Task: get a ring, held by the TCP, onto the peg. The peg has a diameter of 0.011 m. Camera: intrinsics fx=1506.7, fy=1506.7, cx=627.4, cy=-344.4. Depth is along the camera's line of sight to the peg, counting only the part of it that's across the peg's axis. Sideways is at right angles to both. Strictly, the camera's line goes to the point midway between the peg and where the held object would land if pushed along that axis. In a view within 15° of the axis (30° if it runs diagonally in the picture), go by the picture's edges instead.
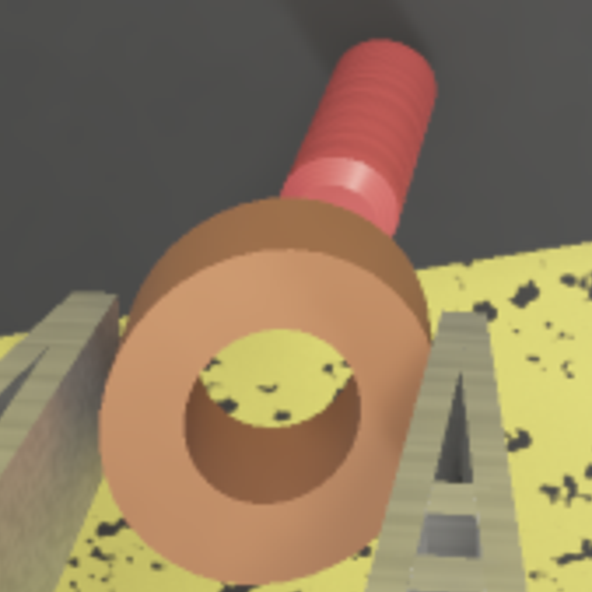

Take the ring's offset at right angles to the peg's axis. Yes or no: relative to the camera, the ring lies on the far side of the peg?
Yes
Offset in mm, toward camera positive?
-0.7 mm
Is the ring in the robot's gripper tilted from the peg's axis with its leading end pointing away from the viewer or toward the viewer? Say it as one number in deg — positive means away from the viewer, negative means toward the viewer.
20
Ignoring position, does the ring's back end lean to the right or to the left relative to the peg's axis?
right
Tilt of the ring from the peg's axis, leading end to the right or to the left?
left
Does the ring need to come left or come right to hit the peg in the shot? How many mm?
Right, 0.7 mm
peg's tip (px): (334, 221)
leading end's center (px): (279, 347)
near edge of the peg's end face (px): (347, 187)
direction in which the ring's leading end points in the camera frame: [-0.19, 0.01, 0.98]
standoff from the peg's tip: 15.6 mm
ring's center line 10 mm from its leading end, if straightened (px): (243, 443)
